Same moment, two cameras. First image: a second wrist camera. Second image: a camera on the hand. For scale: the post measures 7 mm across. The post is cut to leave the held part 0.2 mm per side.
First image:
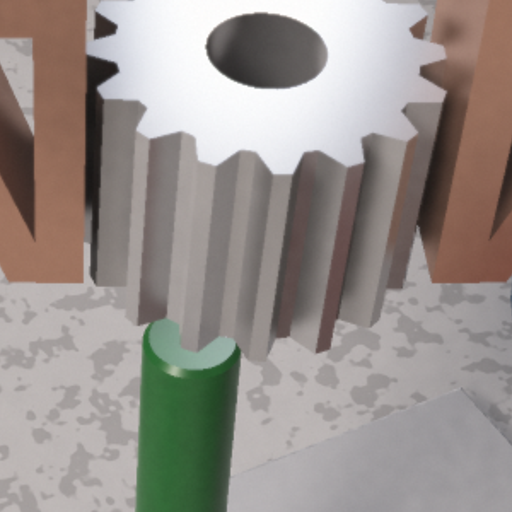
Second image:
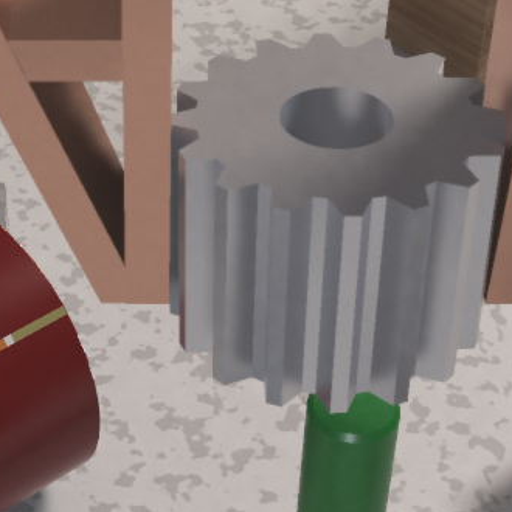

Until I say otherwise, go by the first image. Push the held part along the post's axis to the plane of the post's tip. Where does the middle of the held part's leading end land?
[234, 340]
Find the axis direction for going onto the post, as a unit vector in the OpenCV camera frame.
[0.00, 0.76, 0.65]
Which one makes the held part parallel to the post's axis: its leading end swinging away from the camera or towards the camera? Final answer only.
Towards
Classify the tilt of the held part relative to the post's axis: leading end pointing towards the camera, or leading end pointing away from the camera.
Away
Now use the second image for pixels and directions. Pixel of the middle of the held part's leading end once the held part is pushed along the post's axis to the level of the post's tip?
[314, 401]
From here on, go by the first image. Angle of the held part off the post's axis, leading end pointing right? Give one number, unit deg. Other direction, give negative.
-1
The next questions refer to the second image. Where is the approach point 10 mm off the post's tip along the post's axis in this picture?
[365, 305]
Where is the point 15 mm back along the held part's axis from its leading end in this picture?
[335, 128]
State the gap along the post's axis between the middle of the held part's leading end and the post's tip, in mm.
9.7 mm
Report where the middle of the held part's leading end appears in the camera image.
[323, 306]
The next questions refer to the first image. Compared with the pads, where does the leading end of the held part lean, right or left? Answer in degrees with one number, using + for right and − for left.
-1
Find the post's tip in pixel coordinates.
[192, 338]
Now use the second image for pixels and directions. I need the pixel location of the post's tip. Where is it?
[353, 404]
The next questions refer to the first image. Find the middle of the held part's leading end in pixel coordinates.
[243, 236]
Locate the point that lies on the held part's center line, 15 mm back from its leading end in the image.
[265, 60]
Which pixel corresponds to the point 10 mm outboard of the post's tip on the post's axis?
[199, 230]
